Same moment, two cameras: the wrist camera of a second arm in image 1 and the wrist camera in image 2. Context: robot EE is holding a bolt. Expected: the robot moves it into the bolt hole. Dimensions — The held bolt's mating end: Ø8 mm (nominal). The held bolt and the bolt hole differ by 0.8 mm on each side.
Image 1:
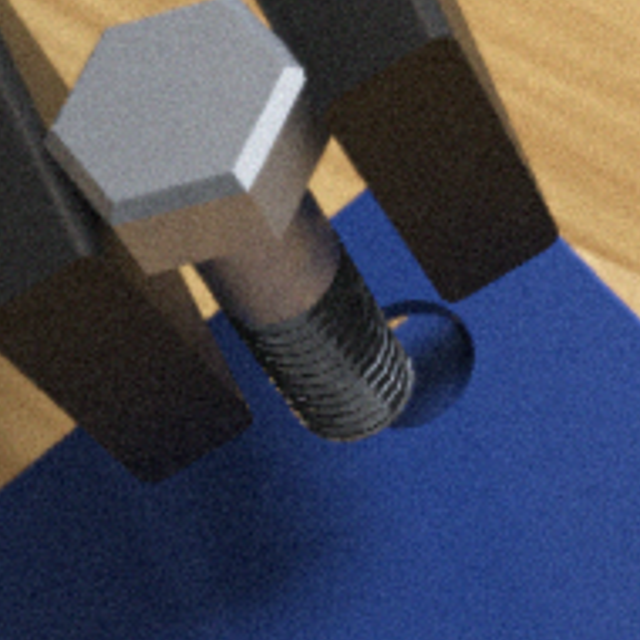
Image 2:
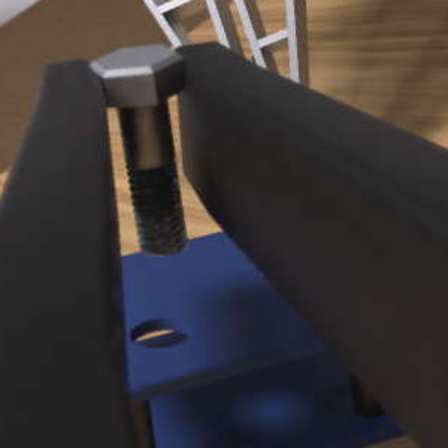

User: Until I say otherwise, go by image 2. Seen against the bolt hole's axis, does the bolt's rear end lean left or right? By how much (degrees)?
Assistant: 1° left
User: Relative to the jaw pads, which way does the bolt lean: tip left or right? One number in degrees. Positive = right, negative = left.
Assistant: 3
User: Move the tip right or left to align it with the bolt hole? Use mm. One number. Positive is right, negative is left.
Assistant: -2
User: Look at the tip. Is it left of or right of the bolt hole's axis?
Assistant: right
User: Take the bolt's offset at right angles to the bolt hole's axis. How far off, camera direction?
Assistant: 7 mm too far from the camera.
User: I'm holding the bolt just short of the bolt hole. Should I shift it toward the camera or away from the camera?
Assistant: I should shift it toward the camera.
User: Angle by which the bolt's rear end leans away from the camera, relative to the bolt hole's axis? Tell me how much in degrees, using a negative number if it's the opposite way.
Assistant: -4
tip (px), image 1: x=354, y=389
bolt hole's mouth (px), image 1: x=405, y=363
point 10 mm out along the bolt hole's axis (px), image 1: x=362, y=298
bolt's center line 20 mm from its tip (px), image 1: x=244, y=218
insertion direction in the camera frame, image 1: [0.31, 0.37, 0.87]
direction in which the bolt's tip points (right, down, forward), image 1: [0.32, 0.43, 0.84]
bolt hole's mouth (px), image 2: x=160, y=332
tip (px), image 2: x=163, y=246
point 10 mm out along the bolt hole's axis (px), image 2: x=152, y=273
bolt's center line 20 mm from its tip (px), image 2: x=145, y=128
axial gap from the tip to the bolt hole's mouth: 11 mm
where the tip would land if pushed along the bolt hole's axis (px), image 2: x=172, y=311
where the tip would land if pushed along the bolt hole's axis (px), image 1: x=405, y=458
